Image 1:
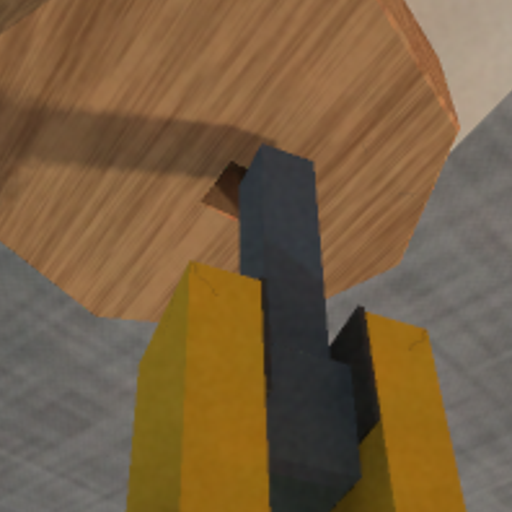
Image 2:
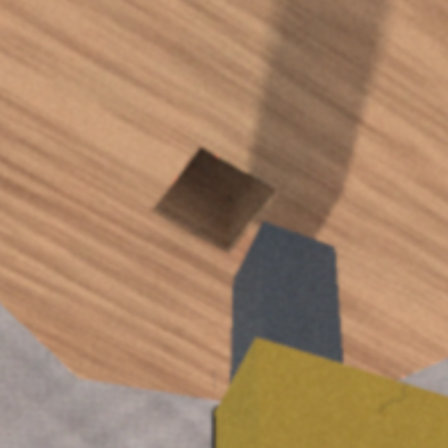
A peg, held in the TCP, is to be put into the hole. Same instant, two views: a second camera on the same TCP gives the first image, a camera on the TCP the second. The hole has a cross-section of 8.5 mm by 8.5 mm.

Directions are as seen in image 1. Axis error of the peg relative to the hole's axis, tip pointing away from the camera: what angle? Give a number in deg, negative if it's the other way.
+2
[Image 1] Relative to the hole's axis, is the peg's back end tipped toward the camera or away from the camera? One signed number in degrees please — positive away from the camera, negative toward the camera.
-2
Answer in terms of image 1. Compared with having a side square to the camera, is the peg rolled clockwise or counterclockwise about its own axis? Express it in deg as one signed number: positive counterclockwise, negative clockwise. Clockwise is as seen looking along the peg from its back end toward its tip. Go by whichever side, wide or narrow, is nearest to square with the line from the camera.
-26
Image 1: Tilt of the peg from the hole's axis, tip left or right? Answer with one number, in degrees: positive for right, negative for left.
+2
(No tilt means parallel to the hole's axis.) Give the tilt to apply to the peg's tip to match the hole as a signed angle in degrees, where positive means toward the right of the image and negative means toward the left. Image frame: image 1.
-2°
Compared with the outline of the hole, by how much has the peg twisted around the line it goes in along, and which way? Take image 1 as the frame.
Anticlockwise, 11°.
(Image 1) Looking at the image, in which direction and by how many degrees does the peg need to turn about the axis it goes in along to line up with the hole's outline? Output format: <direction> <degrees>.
clockwise 11
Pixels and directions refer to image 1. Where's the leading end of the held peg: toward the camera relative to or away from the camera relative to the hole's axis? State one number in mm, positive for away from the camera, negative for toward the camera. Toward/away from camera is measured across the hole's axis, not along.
-6
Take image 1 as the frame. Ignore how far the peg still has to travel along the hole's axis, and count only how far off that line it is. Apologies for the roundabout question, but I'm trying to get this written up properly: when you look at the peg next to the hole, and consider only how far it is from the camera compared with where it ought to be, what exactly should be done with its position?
Move it farther from the camera
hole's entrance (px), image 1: [241, 195]
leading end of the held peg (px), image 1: [276, 173]
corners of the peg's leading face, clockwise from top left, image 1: [261, 143], [313, 161], [290, 201], [239, 185]
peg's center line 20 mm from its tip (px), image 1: [280, 280]
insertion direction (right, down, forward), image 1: [-0.06, -0.76, 0.65]
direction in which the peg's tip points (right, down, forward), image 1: [-0.02, -0.74, 0.67]
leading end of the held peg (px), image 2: [283, 263]
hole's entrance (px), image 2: [214, 201]
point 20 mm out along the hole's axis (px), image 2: [201, 342]
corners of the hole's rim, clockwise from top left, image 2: [200, 148], [276, 192], [228, 250], [154, 210]
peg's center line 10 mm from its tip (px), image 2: [284, 329]
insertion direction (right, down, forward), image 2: [0.02, -0.73, 0.68]
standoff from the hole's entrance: 3 mm
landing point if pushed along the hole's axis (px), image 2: [284, 241]
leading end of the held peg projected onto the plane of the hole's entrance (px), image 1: [274, 157]
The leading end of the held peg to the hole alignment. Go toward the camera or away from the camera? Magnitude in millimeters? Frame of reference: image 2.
4 mm toward
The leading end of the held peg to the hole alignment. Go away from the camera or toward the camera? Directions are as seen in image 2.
toward
